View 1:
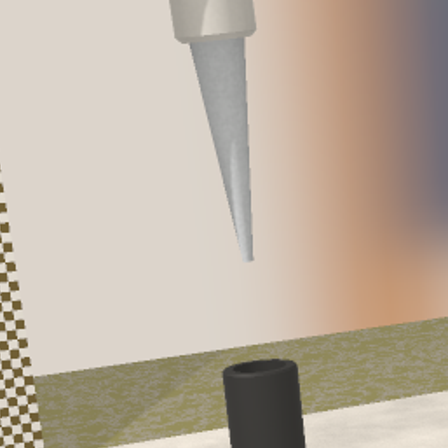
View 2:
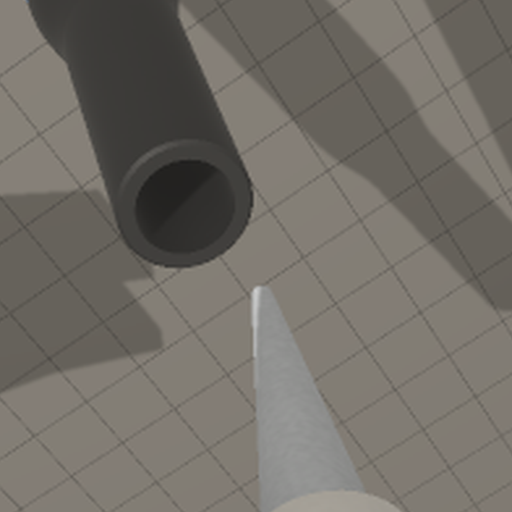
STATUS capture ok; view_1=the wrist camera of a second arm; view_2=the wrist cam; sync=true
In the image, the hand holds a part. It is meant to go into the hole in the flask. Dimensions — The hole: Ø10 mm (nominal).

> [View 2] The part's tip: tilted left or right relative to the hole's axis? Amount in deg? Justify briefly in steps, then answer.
Tip at (261, 294)
30 mm back along its center line: (310, 493)
If it were straight, that would be at (343, 493)
The difference has a component of 31.0 px left
At about 12.95 px/mm, that's 31.0 / 12.95 = 2.4 mm
Its tail end leans asin(2.4 / 30) = 5° that way, so its tip points right
=> right, 5°
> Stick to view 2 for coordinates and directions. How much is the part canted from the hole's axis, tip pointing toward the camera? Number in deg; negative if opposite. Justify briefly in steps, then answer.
If it were straight, the part would be seen about 33° from end-on
It's seen about 31° from end-on
Its tail end leans 33 - 31 = 2° toward the camera, so its tip points away from the camera
=> -2
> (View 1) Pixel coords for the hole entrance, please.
(259, 366)
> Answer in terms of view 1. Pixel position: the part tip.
(248, 261)
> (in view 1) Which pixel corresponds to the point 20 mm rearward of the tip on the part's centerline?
(232, 148)
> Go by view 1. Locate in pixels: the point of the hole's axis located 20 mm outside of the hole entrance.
(247, 256)
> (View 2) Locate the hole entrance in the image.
(185, 207)
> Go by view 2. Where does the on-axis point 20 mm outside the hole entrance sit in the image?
(225, 314)
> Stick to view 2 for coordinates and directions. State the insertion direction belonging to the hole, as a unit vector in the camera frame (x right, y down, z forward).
[-0.20, -0.66, 0.73]
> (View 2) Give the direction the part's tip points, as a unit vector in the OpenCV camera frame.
[-0.11, -0.66, 0.74]
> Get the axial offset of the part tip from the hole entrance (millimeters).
18.7 mm
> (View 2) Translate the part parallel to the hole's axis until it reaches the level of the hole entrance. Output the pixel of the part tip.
(221, 195)
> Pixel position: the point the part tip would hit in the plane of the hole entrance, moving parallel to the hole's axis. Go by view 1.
(259, 362)
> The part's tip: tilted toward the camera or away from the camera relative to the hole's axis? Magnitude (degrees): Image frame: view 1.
away, 5°
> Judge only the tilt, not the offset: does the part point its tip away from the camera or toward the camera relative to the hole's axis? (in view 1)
away
